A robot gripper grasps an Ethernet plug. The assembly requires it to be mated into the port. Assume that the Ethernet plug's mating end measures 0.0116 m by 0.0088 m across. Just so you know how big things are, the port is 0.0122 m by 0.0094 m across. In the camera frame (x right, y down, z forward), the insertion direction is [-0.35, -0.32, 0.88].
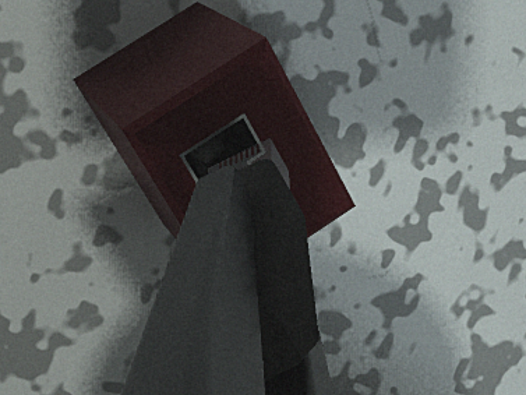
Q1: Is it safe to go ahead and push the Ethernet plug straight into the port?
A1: Not yet. Tilt the Ethernet plug's tail end 18 degrees right and 8 degrees up in the image, pivoting on its tip. Move the Ethernet plug 1.3 mm left. Then push it straight in.
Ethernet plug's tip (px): (248, 168)
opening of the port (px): (223, 153)
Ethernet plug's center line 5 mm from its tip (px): (248, 181)
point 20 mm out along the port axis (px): (261, 185)
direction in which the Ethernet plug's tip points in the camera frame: [-0.04, -0.46, 0.89]
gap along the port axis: 9.6 mm
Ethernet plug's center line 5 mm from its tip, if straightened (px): (258, 176)
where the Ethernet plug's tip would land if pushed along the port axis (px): (230, 154)
